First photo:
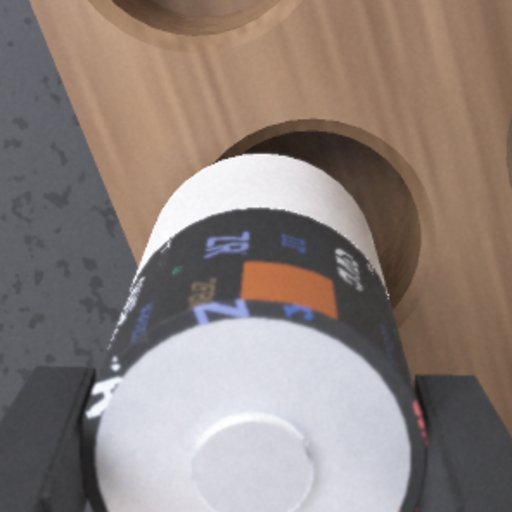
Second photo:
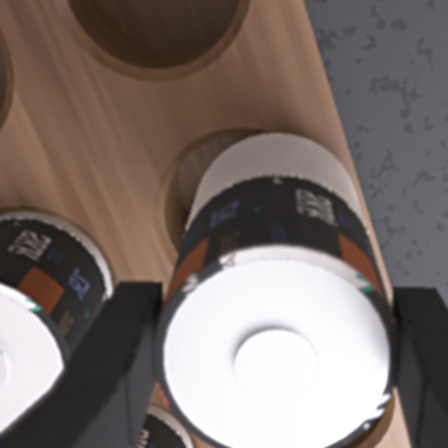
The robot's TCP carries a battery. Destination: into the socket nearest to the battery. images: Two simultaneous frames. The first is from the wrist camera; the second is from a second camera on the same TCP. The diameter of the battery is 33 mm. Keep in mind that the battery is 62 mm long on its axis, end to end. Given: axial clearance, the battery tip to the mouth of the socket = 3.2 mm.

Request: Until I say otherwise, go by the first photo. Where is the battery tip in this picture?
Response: [261, 267]

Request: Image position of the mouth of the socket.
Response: [308, 248]

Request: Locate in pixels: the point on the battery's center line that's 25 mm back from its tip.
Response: [258, 329]

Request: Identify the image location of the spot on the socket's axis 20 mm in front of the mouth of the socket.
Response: [313, 294]

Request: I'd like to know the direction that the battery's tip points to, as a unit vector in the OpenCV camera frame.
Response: [0.03, -0.45, 0.89]

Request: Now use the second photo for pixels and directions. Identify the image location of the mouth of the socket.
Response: [243, 218]

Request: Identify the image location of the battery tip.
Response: [276, 214]

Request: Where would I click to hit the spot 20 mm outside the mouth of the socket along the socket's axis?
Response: [238, 253]

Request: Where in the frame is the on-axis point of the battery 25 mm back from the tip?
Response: [276, 261]

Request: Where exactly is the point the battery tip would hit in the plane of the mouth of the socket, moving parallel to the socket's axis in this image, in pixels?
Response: [276, 209]

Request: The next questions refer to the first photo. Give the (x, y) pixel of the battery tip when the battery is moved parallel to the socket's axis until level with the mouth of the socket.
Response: [261, 261]
